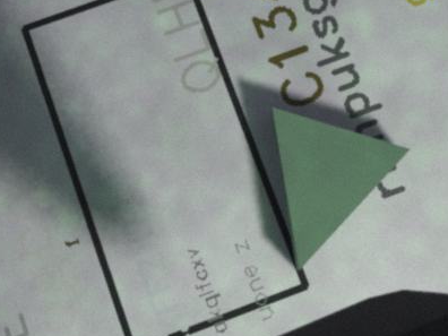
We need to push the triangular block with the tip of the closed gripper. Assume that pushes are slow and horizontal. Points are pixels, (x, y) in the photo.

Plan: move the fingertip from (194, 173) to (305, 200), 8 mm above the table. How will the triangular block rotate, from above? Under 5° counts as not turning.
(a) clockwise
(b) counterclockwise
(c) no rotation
b
